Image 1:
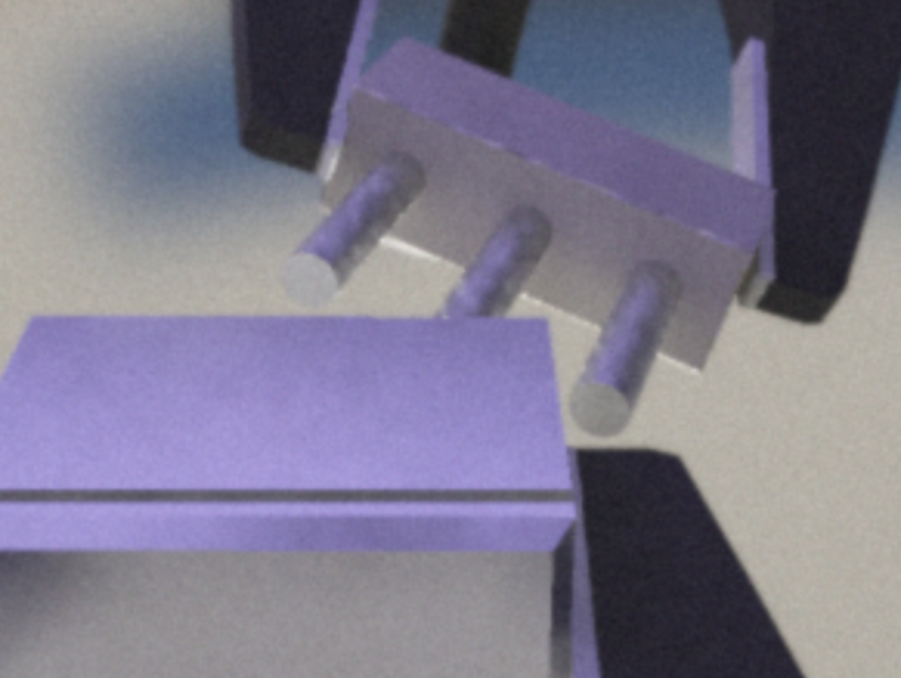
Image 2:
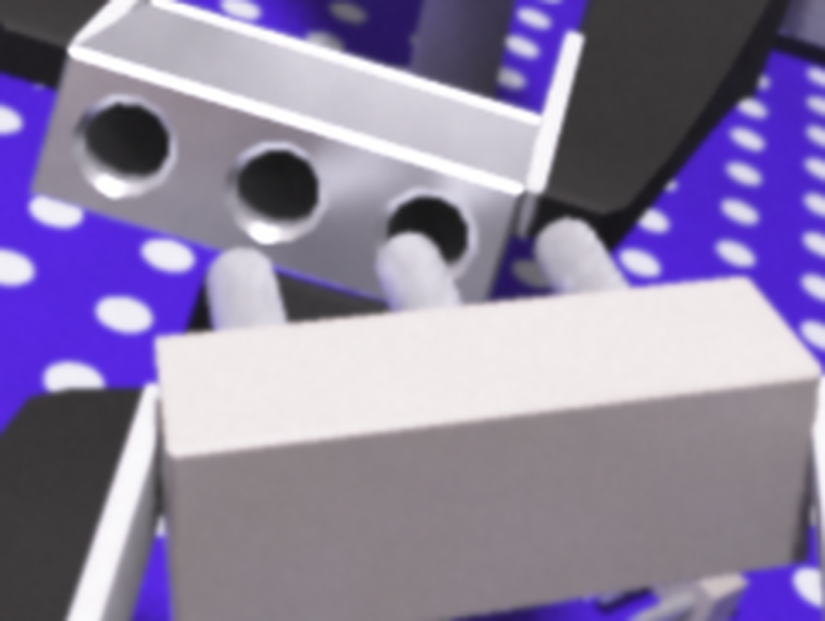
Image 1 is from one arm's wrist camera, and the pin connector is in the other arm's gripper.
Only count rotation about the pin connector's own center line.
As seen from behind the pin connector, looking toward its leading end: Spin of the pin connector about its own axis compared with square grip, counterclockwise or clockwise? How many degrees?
Clockwise, 3°
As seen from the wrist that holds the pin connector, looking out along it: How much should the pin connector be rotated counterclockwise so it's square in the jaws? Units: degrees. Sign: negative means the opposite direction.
3
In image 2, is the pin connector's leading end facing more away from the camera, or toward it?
Away
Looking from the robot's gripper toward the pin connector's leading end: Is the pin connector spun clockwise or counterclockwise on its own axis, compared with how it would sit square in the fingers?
Clockwise
